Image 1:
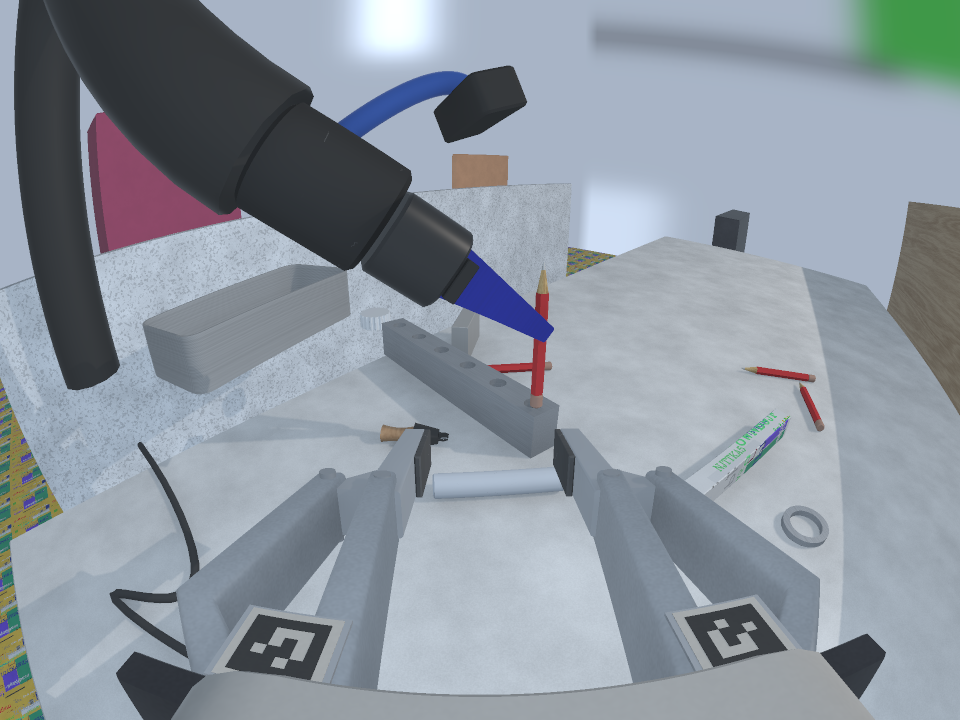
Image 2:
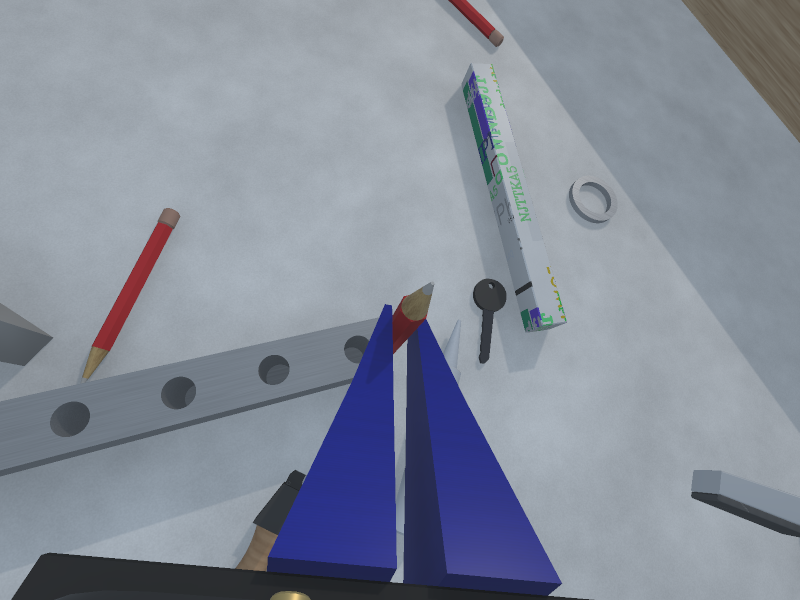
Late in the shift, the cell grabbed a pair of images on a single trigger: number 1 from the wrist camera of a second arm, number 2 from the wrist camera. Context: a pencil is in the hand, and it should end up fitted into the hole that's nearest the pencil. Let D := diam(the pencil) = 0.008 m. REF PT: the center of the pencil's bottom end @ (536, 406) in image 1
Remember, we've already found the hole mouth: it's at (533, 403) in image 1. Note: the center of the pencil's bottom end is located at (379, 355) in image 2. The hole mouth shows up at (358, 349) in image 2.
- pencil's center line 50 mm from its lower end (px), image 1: (540, 331)
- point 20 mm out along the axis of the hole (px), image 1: (535, 376)
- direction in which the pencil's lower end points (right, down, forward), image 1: [0.00, 0.92, 0.39]
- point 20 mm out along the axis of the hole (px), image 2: (363, 340)
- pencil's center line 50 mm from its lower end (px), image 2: (399, 329)
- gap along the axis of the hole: 3.5 mm
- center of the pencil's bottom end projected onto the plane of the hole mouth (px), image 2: (378, 356)
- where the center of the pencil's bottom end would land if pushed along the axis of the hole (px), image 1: (535, 410)
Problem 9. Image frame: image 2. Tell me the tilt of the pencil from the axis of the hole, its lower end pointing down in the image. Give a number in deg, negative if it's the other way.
0
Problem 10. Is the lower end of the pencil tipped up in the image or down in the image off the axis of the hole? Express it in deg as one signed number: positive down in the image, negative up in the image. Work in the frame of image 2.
0
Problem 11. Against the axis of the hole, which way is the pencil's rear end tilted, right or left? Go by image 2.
left
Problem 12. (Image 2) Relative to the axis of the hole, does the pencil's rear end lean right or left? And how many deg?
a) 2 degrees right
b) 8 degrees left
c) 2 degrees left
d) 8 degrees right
c
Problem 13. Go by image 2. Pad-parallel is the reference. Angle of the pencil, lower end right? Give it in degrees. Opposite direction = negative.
0
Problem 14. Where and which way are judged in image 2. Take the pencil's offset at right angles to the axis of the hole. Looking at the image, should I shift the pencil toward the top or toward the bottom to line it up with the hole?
Shift it toward the top of the image.
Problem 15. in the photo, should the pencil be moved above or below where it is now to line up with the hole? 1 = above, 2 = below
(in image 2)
1
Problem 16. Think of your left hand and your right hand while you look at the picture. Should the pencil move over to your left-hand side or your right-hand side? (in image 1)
It should move over to the left-hand side.
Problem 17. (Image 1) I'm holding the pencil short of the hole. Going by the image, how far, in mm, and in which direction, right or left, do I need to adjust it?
2.0 mm, left
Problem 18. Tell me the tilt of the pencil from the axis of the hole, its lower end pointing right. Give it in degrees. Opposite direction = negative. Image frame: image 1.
1
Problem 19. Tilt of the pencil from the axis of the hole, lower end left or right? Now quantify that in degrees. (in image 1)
right, 1 degree
